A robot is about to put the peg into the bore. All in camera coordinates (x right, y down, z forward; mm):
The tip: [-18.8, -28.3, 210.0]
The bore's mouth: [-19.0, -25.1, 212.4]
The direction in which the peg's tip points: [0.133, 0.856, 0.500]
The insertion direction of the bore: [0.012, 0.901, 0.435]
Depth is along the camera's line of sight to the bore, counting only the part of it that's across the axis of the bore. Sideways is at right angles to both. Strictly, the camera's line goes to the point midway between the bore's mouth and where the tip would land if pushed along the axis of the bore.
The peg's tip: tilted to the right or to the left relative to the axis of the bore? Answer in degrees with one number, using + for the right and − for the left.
7

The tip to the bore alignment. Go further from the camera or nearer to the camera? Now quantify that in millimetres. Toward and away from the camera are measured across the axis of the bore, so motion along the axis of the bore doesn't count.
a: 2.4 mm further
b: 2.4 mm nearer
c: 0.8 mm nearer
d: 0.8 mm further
d

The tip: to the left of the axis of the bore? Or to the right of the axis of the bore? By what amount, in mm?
0.2 mm right

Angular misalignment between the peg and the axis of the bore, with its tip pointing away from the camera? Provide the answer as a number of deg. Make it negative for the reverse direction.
4
